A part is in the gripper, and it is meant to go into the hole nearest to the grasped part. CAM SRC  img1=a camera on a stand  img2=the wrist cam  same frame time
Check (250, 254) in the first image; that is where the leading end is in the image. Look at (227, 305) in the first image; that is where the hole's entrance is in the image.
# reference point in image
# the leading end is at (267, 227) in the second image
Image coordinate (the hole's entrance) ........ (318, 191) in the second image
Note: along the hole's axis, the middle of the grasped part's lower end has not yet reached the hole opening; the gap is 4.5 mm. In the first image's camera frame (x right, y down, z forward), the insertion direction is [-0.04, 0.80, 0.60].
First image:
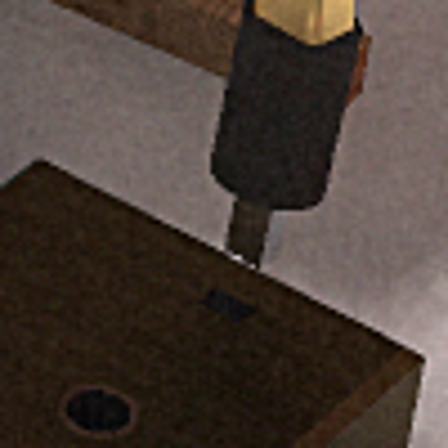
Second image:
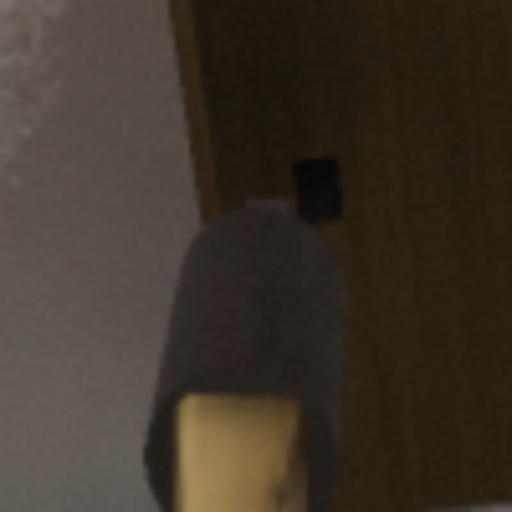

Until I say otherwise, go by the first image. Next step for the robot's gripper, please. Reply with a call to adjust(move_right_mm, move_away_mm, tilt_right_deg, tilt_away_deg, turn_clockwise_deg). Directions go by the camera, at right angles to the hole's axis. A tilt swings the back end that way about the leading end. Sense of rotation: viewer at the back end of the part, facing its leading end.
adjust(-1.6, -3.9, -2, -5, -7)
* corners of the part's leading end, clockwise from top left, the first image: (223, 248), (241, 239), (277, 261), (259, 270)
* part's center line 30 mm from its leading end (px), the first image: (301, 24)
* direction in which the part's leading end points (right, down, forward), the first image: [-0.10, 0.84, 0.53]
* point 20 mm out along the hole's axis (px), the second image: (339, 316)
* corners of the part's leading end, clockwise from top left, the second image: (246, 196), (288, 197), (288, 258), (246, 257)
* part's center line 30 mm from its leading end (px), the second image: (242, 454)
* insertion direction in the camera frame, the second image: [-0.02, -0.40, 0.92]
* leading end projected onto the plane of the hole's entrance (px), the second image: (265, 202)
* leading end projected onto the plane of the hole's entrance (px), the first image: (245, 286)
